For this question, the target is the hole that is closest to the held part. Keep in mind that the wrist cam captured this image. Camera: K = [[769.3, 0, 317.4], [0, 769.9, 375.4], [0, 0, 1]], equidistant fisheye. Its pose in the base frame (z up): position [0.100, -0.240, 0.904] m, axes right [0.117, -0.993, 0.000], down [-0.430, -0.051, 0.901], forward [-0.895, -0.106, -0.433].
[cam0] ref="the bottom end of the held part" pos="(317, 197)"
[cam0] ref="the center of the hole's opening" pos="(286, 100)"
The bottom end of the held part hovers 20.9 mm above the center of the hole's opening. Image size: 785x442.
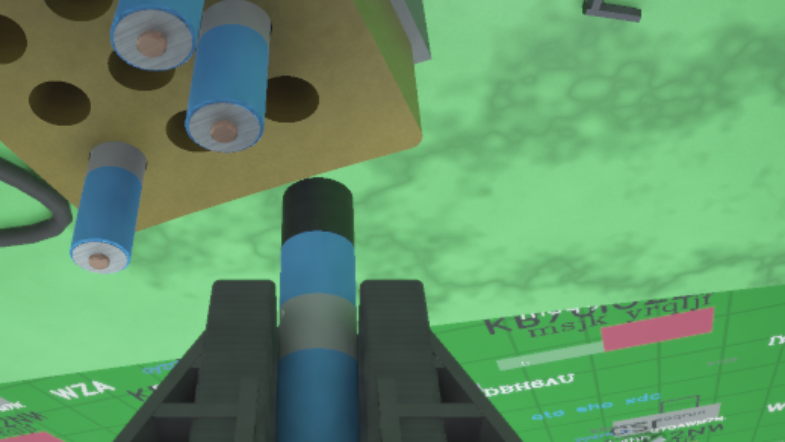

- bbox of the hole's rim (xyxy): [252, 75, 319, 122]
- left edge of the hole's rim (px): (252, 99)
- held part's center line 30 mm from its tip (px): (317, 380)
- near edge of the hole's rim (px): (286, 75)
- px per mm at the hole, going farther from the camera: 4.3
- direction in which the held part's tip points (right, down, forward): [0.00, -0.90, 0.43]
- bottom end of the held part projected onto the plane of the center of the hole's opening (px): (317, 101)
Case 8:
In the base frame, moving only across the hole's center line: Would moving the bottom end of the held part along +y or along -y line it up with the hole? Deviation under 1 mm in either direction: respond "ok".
+y
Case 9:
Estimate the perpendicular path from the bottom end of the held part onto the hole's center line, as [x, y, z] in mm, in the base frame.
[-0.3, 5.2, 0.0]
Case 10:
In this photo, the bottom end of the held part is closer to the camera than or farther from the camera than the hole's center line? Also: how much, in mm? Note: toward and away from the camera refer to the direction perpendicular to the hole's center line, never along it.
farther, 0.2 mm
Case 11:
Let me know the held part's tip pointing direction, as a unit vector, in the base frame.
[0.00, 0.00, -1.00]
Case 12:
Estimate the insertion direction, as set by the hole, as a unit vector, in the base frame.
[0.00, 0.00, -1.00]
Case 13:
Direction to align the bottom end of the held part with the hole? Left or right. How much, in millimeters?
left, 5.2 mm
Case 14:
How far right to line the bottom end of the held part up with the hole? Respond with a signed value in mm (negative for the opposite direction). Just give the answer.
-5.2
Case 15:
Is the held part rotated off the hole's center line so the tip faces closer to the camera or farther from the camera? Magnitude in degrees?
0°
